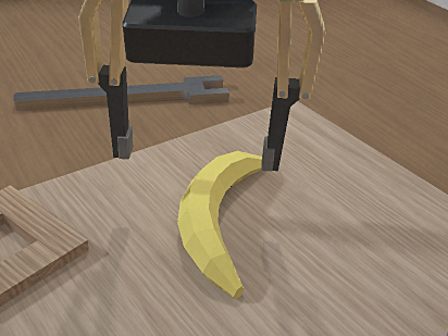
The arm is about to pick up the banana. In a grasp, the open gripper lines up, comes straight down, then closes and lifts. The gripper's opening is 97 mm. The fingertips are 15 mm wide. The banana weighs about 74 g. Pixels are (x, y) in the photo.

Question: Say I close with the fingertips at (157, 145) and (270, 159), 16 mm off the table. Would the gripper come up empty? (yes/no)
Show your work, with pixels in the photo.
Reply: Way in: clear.
The fingers overlap it by 6 mm from their tips.
They meet a corner or a slope.
That's too steep for friction to hold.
Answer: yes
